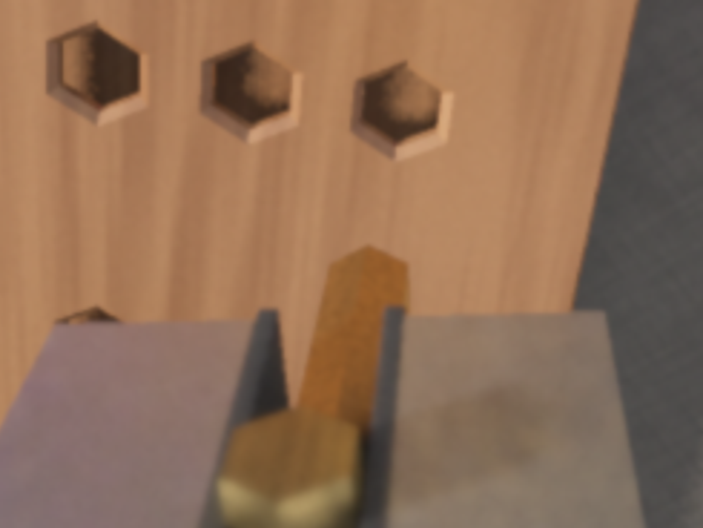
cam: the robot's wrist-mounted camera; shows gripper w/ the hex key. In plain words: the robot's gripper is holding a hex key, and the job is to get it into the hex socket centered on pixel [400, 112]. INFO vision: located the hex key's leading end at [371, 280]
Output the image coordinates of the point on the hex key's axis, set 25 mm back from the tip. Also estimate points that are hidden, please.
[334, 490]

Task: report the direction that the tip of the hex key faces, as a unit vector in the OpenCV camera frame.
[0.01, -0.45, 0.89]

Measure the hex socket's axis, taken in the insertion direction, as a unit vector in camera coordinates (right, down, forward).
[-0.02, -0.46, 0.89]

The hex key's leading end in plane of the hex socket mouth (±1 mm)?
No

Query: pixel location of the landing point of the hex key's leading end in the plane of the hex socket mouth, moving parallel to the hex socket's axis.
[381, 196]

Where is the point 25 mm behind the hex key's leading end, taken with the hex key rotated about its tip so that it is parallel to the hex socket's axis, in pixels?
[343, 493]

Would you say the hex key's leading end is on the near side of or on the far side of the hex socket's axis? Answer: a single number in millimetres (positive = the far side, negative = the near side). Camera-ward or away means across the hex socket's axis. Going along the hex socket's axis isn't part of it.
8.9

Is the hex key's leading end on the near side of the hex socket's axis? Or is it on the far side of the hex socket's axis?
Far side

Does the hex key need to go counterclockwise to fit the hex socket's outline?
No

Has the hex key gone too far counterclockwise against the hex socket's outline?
Yes

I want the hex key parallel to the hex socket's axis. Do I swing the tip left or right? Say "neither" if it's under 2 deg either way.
neither
